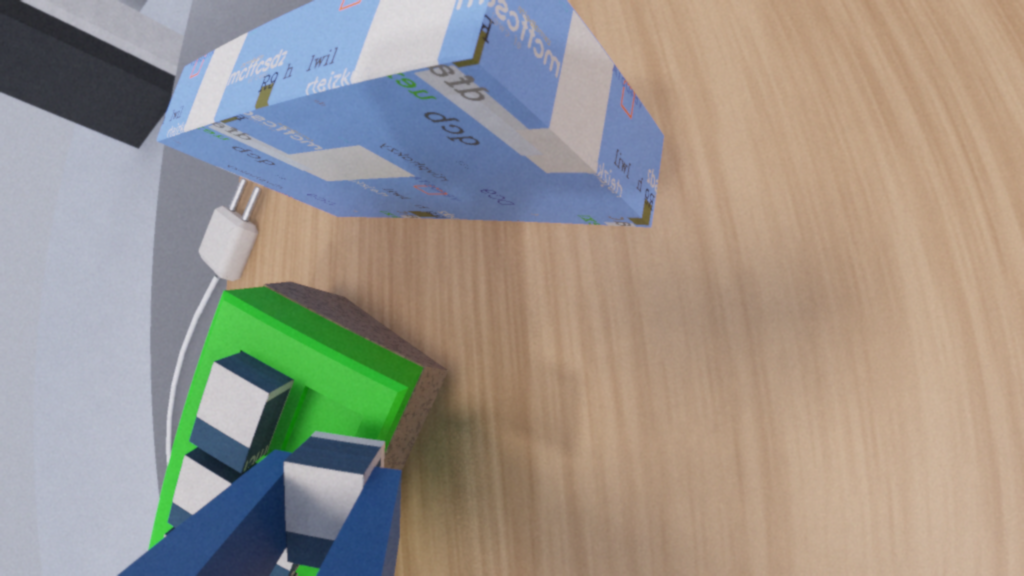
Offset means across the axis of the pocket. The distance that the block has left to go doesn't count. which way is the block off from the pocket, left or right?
right
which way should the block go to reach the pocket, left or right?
left
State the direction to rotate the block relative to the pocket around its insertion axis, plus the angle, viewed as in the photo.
clockwise, 20°
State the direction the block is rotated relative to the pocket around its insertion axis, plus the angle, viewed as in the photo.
counterclockwise, 20°
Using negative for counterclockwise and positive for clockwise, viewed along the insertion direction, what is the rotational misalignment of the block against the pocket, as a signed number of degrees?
-20°
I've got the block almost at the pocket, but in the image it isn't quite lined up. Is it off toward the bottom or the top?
bottom
